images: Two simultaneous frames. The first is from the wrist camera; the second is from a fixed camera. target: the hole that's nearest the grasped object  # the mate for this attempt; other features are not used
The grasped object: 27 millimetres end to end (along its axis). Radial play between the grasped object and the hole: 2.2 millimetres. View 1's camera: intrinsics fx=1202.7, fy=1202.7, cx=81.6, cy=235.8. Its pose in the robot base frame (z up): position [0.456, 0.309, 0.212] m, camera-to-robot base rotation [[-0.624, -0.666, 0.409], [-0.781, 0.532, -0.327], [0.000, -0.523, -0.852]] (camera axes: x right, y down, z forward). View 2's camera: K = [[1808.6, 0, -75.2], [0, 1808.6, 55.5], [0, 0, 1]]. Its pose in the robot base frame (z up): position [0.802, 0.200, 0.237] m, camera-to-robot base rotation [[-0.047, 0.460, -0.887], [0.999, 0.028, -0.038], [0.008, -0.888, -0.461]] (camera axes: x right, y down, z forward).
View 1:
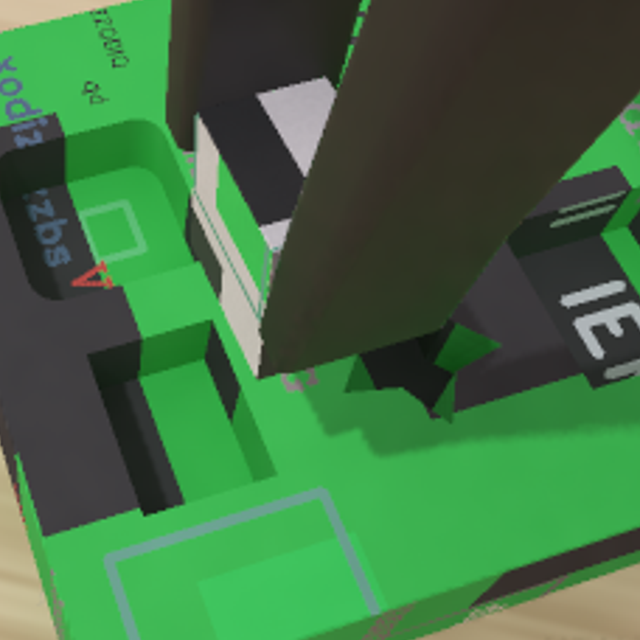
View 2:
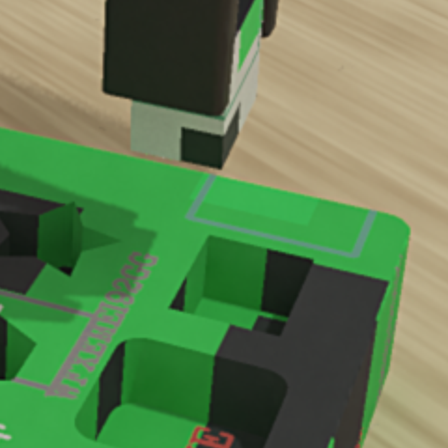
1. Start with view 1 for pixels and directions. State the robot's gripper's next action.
Tilt the grasped object's tail end 4.6 degrees right and 6.9 degrees closer to the camera, pivoting on its bottom. Shift the grasped object 11 mm left and 7 mm closer to the camera. Then guide it straight in.
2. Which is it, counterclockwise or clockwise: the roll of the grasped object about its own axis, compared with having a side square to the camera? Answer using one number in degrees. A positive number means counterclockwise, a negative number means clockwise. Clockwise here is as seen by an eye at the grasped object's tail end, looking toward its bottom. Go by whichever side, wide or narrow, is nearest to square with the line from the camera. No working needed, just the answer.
29.6
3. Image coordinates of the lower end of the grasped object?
(282, 292)
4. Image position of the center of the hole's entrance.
(179, 413)
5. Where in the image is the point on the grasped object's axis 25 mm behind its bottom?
(299, 168)
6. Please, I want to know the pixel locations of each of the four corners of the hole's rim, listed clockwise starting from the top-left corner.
(86, 354), (212, 318), (277, 475), (143, 517)
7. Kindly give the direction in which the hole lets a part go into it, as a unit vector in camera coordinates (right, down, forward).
[0.00, 0.52, 0.85]
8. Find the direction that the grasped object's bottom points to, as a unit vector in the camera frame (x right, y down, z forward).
[0.05, 0.63, 0.77]
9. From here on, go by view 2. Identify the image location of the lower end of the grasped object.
(194, 123)
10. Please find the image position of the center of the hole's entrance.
(242, 283)
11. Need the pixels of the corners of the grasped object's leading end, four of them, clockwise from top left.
(169, 79), (256, 97), (221, 171), (130, 150)
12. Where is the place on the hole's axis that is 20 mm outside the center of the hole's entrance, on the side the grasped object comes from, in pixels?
(252, 196)
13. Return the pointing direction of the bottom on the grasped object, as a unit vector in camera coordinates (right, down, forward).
[0.05, 0.82, 0.57]
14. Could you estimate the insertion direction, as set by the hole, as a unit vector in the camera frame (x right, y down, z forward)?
[-0.01, 0.89, 0.46]
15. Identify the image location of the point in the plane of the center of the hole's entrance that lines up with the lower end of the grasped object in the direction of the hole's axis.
(181, 268)
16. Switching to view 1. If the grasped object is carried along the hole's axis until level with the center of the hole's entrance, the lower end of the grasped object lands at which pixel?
(253, 392)
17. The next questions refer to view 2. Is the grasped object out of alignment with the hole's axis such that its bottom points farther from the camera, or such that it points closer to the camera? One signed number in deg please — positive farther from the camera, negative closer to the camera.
8.1
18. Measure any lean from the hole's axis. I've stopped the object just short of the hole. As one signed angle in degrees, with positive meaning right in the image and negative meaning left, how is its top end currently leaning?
-1.7°
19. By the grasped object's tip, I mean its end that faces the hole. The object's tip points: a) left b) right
b
